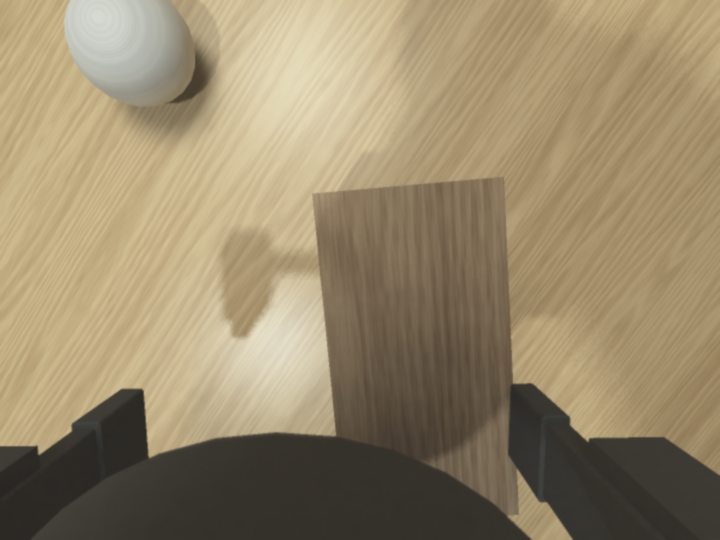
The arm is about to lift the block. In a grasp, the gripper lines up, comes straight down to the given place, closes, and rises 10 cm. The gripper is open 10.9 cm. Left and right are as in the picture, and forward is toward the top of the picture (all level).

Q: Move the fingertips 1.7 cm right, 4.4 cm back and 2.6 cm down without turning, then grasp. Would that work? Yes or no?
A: No

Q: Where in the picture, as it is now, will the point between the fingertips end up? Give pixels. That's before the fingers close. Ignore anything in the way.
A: [379, 497]

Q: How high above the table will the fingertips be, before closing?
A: 3.8 cm

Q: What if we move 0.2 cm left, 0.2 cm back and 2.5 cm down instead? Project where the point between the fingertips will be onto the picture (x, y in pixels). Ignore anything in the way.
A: [327, 395]

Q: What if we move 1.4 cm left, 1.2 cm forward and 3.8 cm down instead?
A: [300, 346]
